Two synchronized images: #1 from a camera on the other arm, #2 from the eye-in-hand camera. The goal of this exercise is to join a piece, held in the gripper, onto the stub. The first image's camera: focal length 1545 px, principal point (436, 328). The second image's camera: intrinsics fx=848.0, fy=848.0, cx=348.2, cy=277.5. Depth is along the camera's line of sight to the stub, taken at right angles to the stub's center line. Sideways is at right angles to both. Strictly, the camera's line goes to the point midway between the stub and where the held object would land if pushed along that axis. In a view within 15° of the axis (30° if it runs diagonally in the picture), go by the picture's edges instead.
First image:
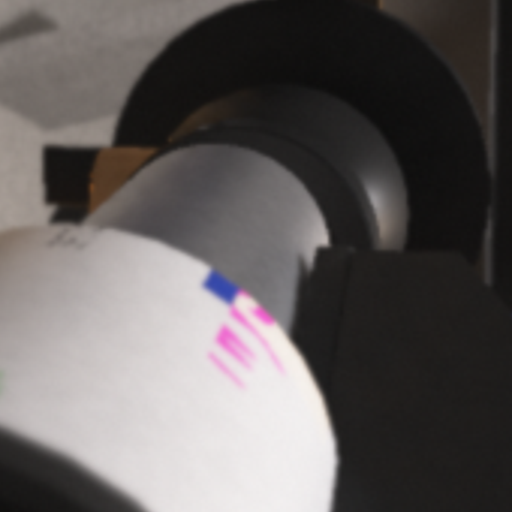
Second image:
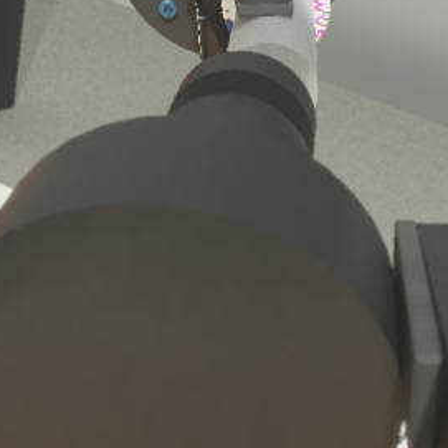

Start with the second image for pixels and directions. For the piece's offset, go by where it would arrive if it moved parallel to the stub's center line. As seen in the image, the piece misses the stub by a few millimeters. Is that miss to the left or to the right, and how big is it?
To the left, 3.4 mm

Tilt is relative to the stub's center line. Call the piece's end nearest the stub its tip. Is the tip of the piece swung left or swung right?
It's swung right.

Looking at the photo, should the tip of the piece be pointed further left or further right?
It should be pointed further left.

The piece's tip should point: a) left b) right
a
